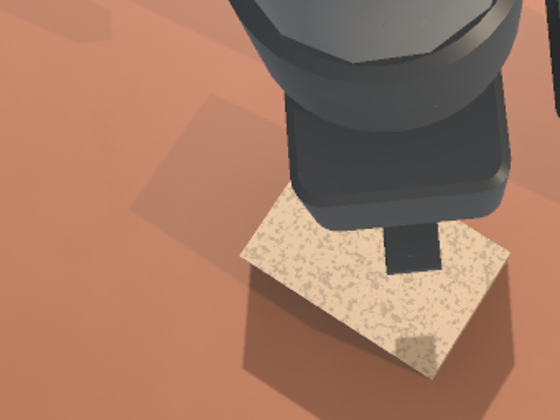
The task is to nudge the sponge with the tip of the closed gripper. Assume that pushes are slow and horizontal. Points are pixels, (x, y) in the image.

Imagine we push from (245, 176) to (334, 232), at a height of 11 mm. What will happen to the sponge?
It slides along with almost no turn.
